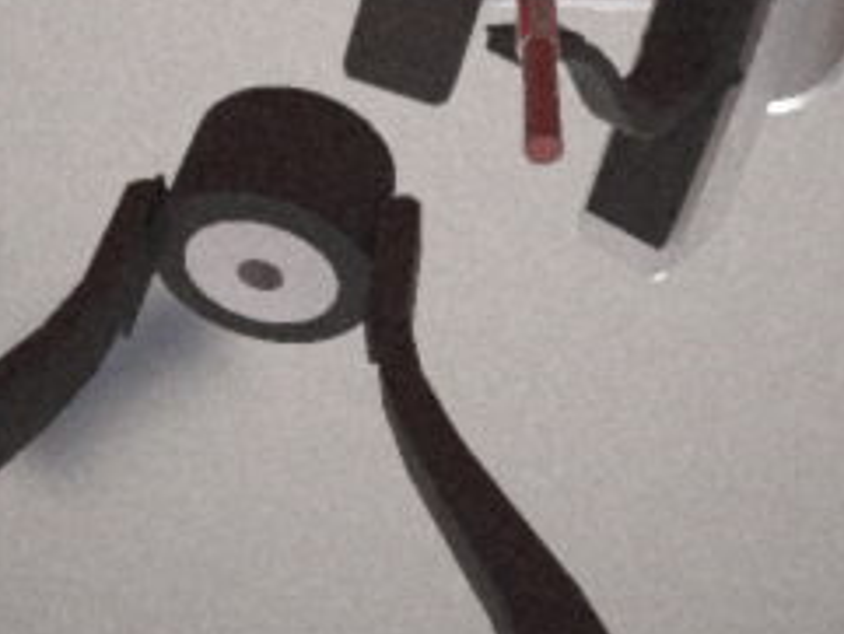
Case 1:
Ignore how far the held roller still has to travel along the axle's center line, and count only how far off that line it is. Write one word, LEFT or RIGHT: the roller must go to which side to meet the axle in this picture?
RIGHT
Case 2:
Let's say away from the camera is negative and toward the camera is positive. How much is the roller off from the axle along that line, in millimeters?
-7.6 mm
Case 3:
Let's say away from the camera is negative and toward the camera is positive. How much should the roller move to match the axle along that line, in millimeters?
+7.6 mm
